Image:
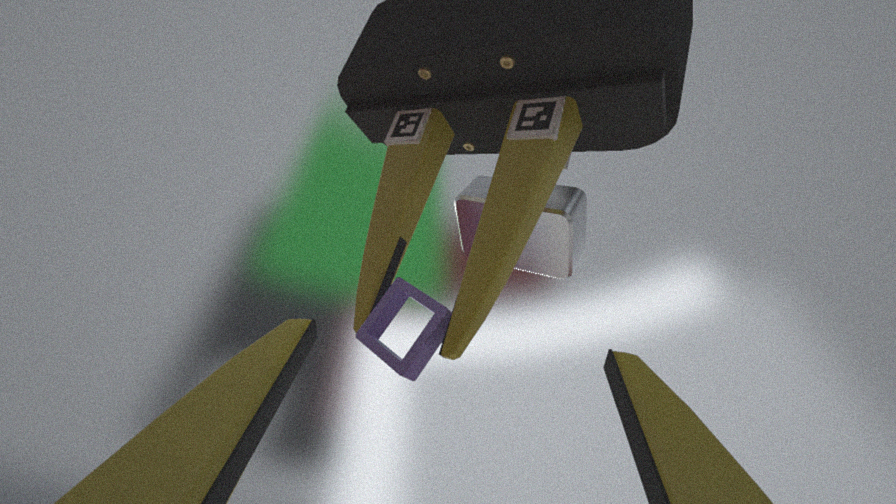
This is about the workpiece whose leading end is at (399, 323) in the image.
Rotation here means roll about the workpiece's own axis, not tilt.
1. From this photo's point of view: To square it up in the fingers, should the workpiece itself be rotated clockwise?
no
